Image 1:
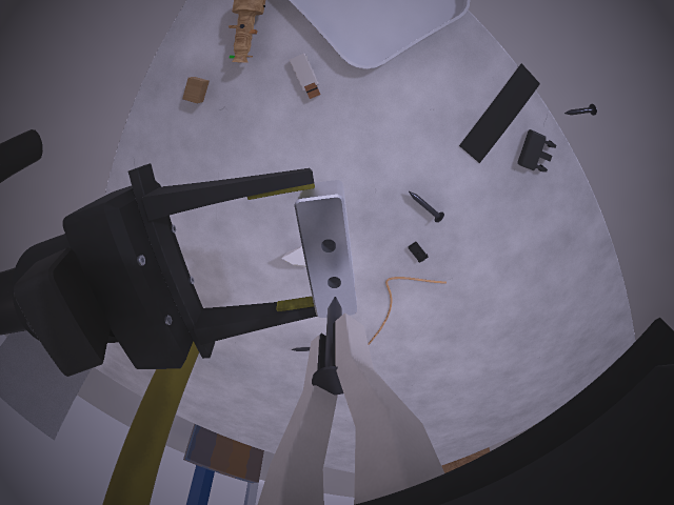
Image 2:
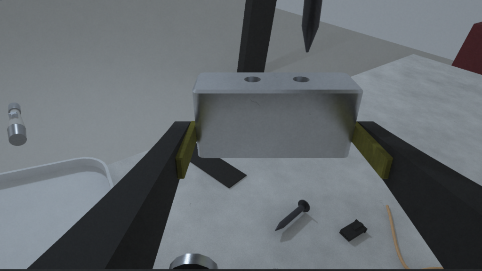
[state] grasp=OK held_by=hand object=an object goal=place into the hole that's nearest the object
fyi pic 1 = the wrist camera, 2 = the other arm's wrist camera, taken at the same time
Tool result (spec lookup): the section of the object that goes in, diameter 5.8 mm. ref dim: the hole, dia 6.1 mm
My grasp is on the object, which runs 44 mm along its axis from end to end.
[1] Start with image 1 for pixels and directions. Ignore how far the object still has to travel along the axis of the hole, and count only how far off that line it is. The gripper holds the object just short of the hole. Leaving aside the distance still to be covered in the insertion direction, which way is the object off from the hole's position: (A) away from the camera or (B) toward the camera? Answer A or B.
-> A
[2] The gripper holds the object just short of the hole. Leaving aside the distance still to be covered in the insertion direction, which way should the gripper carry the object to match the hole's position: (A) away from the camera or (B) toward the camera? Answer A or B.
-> B
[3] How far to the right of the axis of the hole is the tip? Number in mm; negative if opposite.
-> +1
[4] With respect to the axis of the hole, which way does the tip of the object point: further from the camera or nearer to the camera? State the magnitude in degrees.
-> 0°
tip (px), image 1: (335, 297)
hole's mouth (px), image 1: (334, 282)
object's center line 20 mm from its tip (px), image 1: (334, 329)
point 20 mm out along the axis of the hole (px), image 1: (333, 310)
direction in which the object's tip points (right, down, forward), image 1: [0.01, -0.44, 0.90]
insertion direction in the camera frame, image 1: [0.01, -0.44, 0.90]
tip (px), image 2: (307, 52)
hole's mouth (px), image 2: (301, 79)
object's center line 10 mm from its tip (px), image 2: (310, 21)
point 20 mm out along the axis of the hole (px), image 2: (307, 21)
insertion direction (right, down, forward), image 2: [0.00, 0.86, 0.52]
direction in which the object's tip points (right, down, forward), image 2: [0.00, 0.86, 0.52]
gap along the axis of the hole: 10 mm
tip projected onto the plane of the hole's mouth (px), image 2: (304, 78)
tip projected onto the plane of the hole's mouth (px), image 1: (335, 284)
